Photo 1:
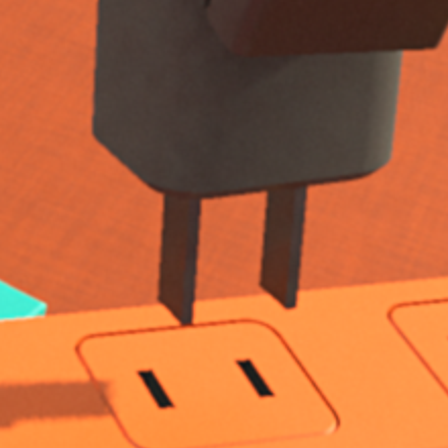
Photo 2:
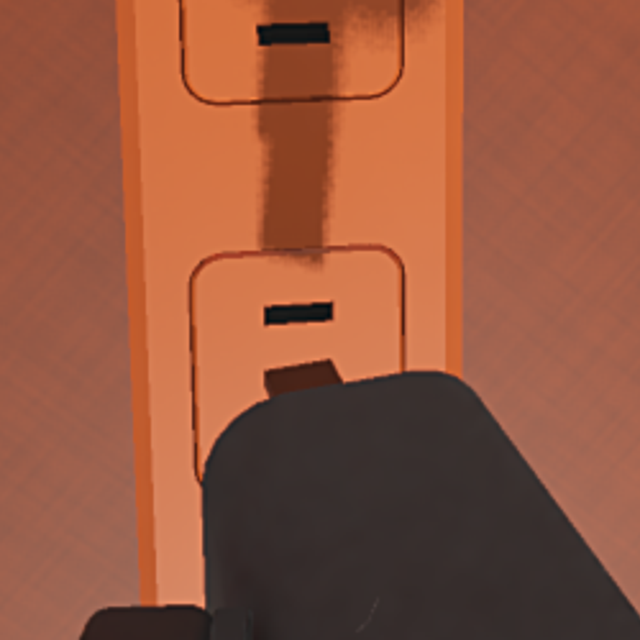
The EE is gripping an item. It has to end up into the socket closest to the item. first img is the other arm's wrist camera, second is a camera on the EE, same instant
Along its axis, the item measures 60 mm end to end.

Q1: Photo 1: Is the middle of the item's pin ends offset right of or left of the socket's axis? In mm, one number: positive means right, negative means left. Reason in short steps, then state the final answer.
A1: Tip at (226, 307), socket at (205, 383)
Gap along the axis ≈ 11.3 mm
Pushed straight in, it lands at (206, 384)
Its miss has a component of 0.8 px right
Scale that way ≈ 8.82 px/mm
Offset = 0.8 / 8.82 = 0.1 mm
Answer: 0.1
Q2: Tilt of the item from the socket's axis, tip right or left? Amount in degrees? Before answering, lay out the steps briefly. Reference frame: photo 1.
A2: Tip at (226, 307)
20 mm back along its center line: (239, 141)
If it were straight, that would be at (265, 159)
The difference has a component of 30.3 px left
At about 9.45 px/mm, that's 30.3 / 9.45 = 3.2 mm
Its back end leans asin(3.2 / 20) = 9° that way, so its tip points right
Answer: right, 9°
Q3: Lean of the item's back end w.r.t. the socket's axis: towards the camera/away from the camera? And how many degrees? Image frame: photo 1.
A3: away, 9°
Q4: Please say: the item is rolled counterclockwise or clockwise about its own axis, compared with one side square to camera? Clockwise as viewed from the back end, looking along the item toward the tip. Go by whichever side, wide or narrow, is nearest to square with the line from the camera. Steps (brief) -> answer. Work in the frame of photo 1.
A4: Across its tip, its midline runs from (168, 315) to (283, 298)
Square to the camera, that would run from (162, 301) to (291, 312)
So it's rolled about 28° counterclockwise
Answer: counterclockwise
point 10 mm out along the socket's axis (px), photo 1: (223, 315)
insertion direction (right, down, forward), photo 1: [-0.11, 0.83, 0.55]
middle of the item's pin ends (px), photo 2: (298, 435)
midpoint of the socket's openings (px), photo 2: (299, 372)
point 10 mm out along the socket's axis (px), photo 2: (300, 427)
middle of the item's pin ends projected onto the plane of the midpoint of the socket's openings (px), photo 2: (298, 372)
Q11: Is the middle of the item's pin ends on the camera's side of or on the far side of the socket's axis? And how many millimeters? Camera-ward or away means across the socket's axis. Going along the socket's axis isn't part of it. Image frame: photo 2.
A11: 0.0 mm
